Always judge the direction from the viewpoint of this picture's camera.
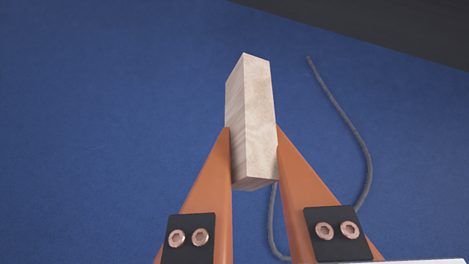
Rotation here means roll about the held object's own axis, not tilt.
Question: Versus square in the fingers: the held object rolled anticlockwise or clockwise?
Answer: clockwise

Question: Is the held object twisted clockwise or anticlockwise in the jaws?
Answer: clockwise
